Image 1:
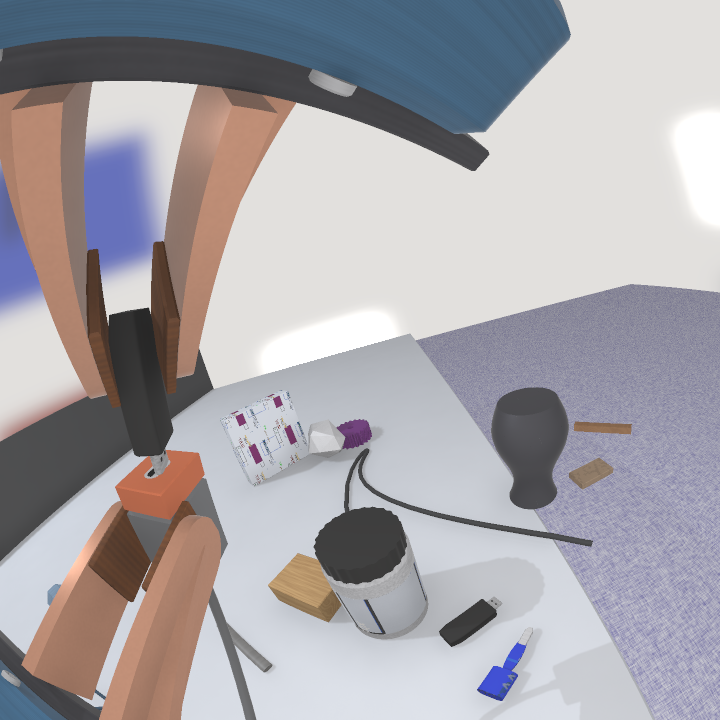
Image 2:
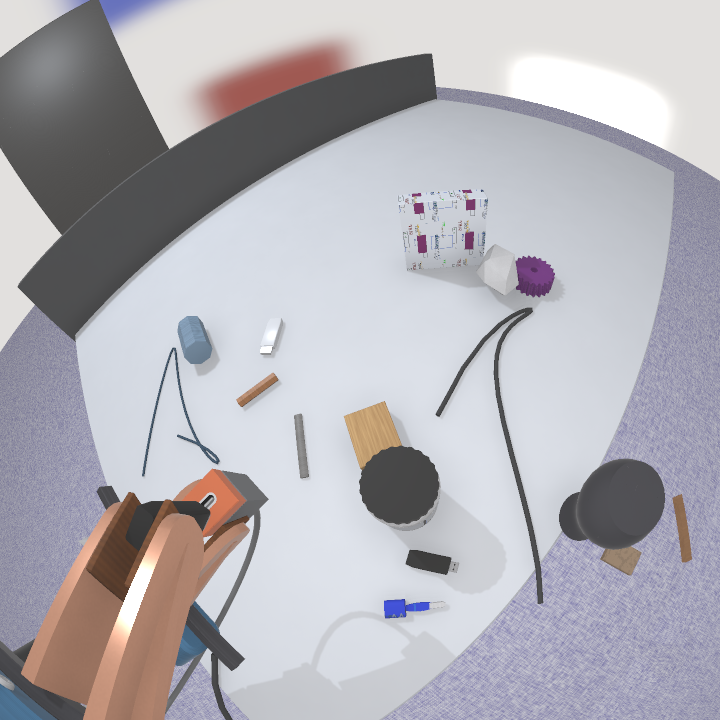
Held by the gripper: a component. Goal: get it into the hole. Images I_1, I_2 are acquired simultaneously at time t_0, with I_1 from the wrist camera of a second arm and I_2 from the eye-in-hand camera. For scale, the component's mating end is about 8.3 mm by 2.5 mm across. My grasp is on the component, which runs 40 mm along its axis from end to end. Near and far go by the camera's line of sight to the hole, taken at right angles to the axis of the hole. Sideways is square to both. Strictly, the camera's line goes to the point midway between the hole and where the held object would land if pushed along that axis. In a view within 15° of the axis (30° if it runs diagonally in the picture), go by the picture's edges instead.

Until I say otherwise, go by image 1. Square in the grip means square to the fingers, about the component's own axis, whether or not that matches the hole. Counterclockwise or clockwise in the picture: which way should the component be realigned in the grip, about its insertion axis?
counterclockwise
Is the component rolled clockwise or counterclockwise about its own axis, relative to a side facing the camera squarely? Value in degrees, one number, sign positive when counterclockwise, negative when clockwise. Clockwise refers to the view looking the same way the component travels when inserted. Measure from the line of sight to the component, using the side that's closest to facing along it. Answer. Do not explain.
-23
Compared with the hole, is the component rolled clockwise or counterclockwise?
Counterclockwise
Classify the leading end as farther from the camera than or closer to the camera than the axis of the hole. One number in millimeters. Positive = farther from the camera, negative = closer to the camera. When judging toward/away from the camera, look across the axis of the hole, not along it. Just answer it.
-6.5
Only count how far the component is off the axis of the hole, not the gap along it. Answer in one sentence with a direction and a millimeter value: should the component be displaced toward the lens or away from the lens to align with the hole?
It should be displaced 6.5 mm away from the lens.
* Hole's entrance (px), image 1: (157, 468)
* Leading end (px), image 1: (162, 467)
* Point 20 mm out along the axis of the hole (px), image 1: (138, 402)
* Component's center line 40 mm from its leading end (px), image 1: (129, 312)
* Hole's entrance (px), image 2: (206, 503)
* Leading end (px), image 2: (205, 520)
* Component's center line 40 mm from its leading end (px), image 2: (139, 528)
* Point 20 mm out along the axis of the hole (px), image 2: (179, 503)
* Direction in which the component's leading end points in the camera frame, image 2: [0.01, 0.36, 0.93]
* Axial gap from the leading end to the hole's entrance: 3.4 mm
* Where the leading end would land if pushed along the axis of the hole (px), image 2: (209, 520)
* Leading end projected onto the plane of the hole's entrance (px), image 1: (165, 477)
